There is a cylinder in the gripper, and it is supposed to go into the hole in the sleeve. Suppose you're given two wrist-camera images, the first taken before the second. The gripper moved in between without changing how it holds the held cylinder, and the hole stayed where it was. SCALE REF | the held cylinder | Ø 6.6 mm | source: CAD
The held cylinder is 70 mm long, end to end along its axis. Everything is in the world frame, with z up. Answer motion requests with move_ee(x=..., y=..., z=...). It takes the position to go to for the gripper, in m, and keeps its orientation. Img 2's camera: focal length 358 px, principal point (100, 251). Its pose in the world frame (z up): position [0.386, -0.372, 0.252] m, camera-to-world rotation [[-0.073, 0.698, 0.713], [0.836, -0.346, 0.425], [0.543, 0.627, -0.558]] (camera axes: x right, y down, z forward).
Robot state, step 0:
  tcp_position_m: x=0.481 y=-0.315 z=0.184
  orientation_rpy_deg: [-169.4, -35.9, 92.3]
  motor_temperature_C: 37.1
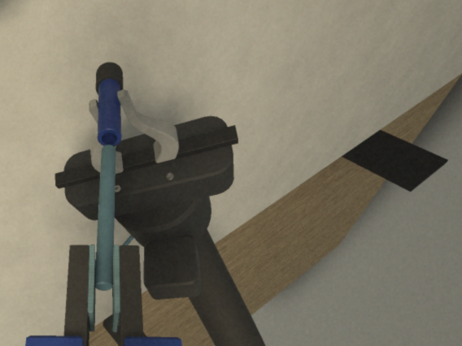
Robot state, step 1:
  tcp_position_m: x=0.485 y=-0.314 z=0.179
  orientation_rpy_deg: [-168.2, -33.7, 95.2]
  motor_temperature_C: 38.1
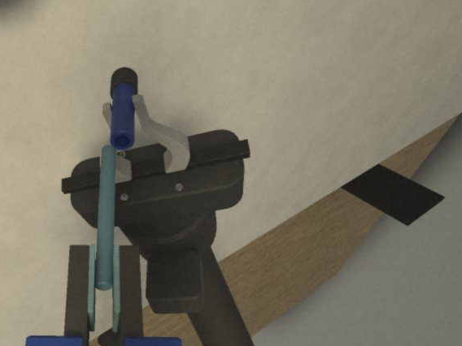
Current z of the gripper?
0.179 m

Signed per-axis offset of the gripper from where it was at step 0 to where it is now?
x=0.004 y=0.001 z=-0.005
